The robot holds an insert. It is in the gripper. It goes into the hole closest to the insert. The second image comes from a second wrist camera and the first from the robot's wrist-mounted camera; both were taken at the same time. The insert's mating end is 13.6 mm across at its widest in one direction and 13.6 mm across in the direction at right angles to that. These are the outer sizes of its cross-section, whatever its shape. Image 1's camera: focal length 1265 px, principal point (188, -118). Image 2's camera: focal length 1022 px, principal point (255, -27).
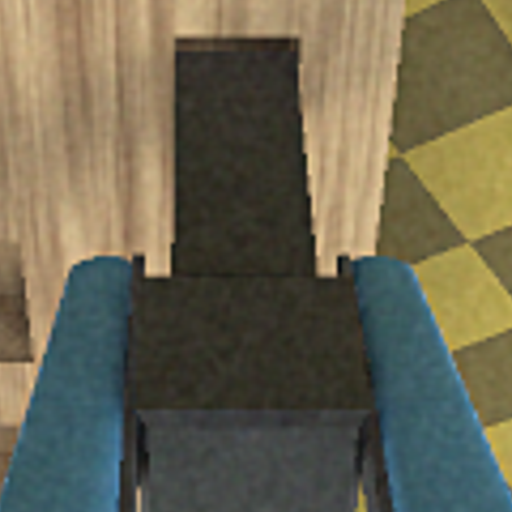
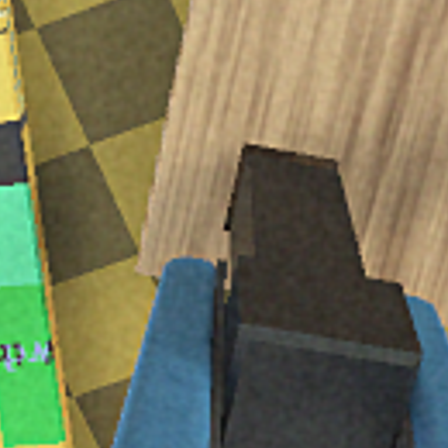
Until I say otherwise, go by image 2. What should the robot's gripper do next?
It's lined up and straight, so push it straight in.

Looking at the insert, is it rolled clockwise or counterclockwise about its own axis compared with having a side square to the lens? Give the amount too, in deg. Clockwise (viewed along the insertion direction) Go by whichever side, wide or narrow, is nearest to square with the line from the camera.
clockwise, 19 deg

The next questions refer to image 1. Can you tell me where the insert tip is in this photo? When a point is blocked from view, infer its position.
(233, 90)

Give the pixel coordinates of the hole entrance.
(235, 84)

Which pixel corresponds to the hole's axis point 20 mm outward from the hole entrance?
(241, 217)

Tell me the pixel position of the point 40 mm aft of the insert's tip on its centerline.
(246, 401)

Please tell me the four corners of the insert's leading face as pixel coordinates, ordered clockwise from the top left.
(180, 51), (288, 51), (283, 128), (181, 128)

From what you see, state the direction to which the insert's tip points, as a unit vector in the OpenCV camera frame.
[0.00, -0.56, 0.83]

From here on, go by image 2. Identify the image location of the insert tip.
(283, 201)

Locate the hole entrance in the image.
(281, 195)

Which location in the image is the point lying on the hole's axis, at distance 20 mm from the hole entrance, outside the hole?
(289, 269)

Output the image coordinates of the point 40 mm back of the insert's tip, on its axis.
(305, 374)

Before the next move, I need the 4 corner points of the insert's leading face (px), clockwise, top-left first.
(251, 156), (332, 171), (314, 245), (234, 230)

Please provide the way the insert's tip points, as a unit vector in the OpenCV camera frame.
[-0.04, -0.26, 0.97]

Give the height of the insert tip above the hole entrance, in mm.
1.3 mm

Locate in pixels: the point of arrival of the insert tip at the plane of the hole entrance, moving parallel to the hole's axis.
(282, 197)

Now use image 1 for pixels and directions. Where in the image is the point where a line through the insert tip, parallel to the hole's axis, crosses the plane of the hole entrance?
(233, 83)
